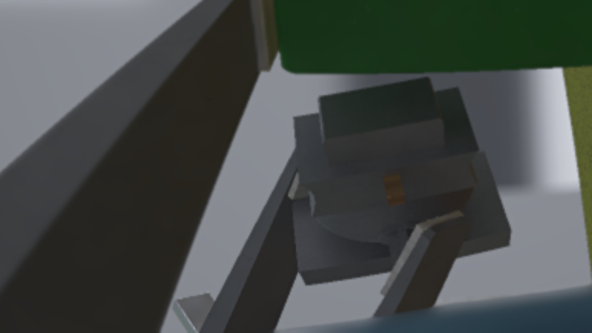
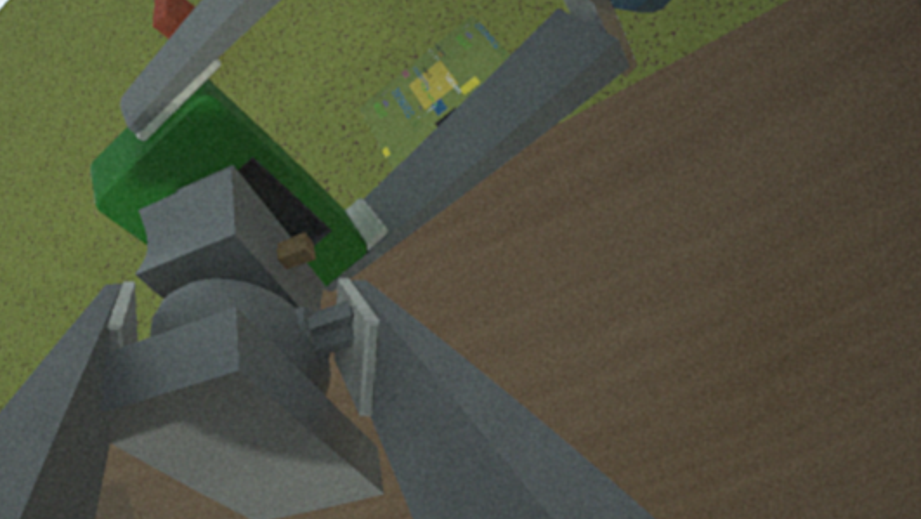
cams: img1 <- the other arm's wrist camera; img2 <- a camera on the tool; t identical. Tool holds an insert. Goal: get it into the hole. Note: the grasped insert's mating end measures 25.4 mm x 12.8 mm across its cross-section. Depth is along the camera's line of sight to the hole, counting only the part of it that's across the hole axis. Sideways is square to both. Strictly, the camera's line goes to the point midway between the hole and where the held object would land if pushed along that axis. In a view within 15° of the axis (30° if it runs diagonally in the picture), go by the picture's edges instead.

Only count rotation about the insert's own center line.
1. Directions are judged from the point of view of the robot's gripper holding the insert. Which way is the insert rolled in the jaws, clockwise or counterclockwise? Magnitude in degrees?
31° counterclockwise
